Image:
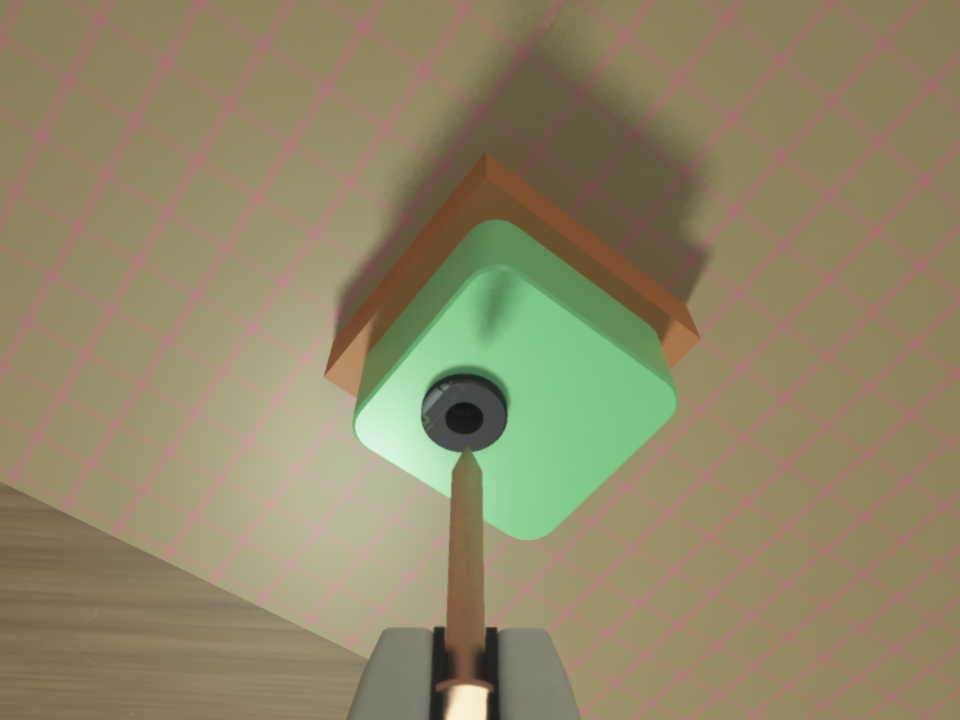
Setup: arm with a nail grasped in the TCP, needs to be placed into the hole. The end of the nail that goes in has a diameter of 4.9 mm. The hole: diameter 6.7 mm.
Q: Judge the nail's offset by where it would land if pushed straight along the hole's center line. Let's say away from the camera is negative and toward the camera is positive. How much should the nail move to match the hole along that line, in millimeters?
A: -1.9 mm
